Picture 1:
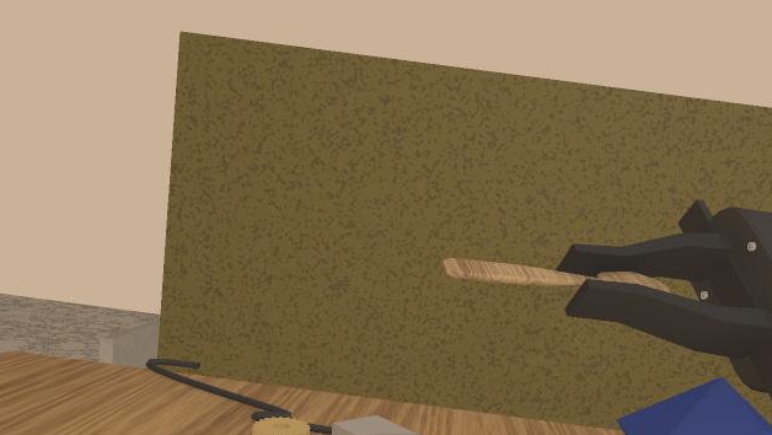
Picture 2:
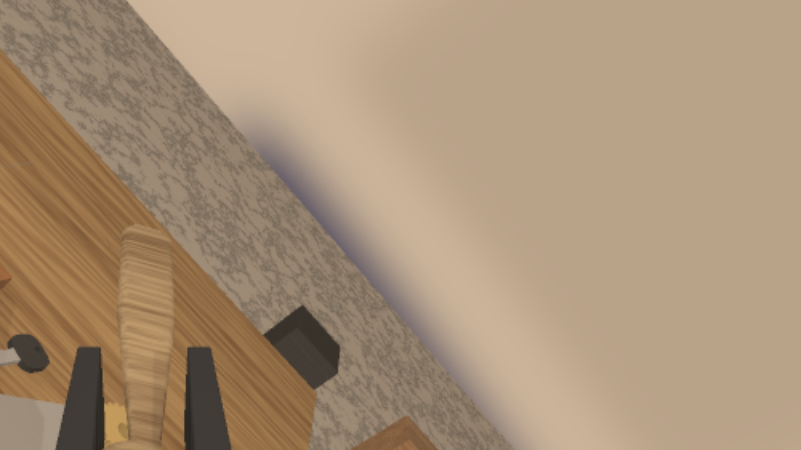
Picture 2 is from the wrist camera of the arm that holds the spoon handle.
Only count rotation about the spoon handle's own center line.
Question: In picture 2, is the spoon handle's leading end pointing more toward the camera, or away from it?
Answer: Away
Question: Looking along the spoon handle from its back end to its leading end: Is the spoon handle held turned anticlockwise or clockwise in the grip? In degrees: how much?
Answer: 18 deg clockwise
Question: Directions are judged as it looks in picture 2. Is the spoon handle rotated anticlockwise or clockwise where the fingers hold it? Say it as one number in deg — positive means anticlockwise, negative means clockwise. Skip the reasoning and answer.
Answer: -18
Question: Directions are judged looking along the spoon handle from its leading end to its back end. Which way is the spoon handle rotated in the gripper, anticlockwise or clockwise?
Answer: Anticlockwise
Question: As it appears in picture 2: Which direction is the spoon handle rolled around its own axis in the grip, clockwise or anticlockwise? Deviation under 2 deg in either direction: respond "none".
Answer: Clockwise
